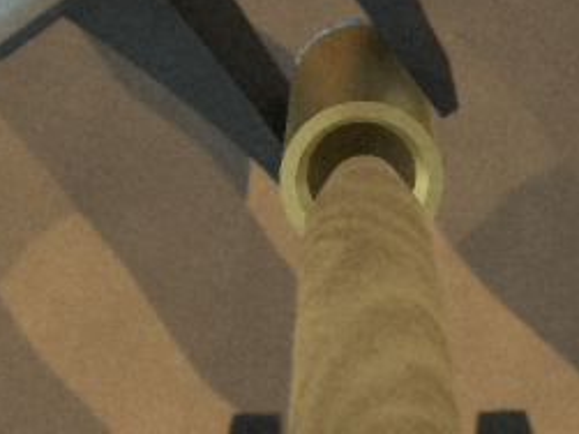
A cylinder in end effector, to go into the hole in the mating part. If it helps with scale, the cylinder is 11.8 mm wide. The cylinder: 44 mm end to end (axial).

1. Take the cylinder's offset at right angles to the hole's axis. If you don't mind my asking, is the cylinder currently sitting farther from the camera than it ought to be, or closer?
closer

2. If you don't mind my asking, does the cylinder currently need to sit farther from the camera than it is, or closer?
farther

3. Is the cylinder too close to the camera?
Yes.
